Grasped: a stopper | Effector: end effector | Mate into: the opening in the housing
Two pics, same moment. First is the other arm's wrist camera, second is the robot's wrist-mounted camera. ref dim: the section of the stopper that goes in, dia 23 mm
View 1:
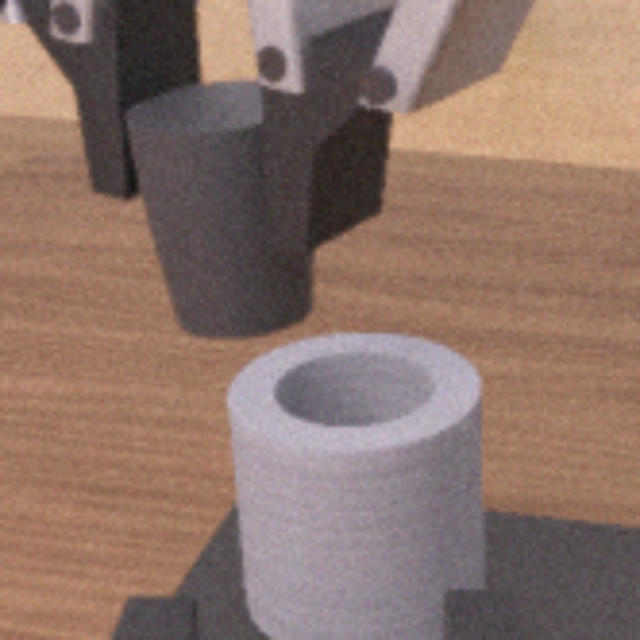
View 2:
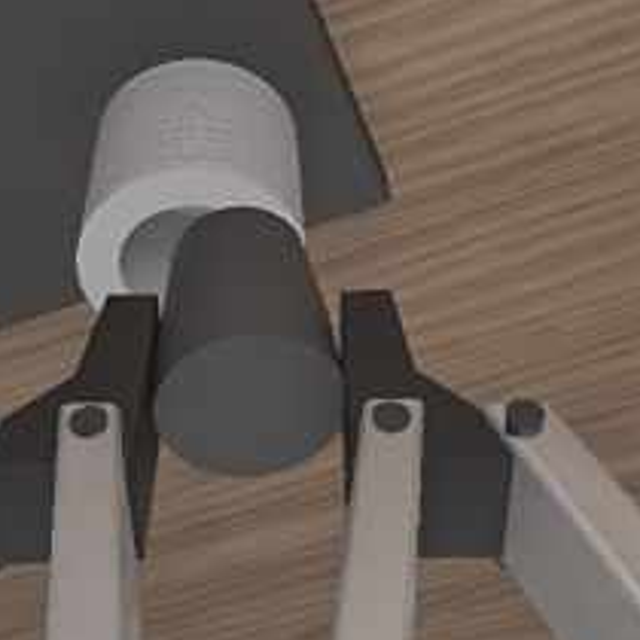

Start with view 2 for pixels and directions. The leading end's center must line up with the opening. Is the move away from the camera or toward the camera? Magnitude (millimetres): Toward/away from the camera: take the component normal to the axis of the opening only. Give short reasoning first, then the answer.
View 2: leading end at (238, 260), opening at (192, 264)
View 1: leading end at (245, 310), opening at (354, 387)
Let g be the gap along the axis, d the offset away from view 2's camera, and s the offset to the right in view 2
s ≈ 7.1 mm
In view 2 it looks -0.9 mm out along the axis: 0.63 g + 0.78 d - 0.02 s = -0.9
In view 1 it looks 11.6 mm out along the axis: 0.89 g + 0.35 d + 0.31 s = 11.6
Solving: g = 16.0 mm, d = -13.9 mm
So: 13.9 mm away

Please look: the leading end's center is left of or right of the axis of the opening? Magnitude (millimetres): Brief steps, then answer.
Leading end at (238, 260), opening at (192, 264)
Gap along the axis ≈ 16.1 mm
Pushed straight in, it lands at (238, 195)
Its miss has a component of 44.4 px right
Scale that way ≈ 6.25 px/mm
Offset = 44.4 / 6.25 = 7.1 mm
So: 7.1 mm right

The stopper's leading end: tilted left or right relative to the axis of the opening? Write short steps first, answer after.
Leading end at (238, 260)
20 mm back along its center line: (247, 355)
If it were straight, that would be at (239, 356)
The difference has a component of 8.0 px right
At about 7.6 px/mm, that's 8.0 / 7.6 = 1.1 mm
Its rear end leans asin(1.1 / 20) = 3° that way, so its leading end points left
So: left
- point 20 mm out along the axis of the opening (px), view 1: (347, 262)
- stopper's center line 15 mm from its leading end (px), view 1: (231, 209)
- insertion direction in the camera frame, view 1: [0.04, 0.90, 0.43]
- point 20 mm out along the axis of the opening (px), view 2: (188, 350)
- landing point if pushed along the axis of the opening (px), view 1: (254, 412)

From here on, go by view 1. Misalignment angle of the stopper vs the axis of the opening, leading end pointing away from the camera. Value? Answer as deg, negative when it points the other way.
-2
